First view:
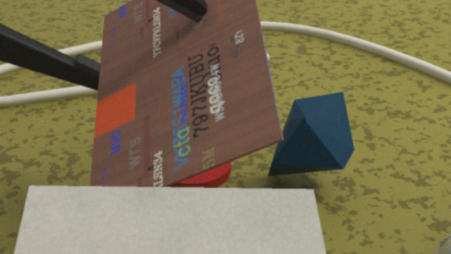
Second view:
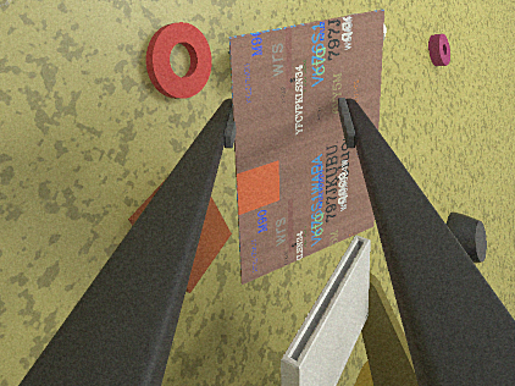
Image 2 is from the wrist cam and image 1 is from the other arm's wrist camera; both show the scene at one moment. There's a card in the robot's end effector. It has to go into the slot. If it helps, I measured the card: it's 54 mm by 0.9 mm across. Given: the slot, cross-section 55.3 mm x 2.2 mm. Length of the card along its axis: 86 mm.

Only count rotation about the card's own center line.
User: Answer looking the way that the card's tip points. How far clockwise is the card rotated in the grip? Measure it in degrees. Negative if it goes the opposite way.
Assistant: -28.3

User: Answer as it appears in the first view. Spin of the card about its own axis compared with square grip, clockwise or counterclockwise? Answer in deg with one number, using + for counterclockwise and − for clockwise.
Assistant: -28.3

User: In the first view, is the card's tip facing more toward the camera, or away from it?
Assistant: toward

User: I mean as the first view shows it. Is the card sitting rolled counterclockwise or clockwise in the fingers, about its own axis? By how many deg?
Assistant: clockwise, 28.3 deg

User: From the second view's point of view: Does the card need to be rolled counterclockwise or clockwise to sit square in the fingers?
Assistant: clockwise
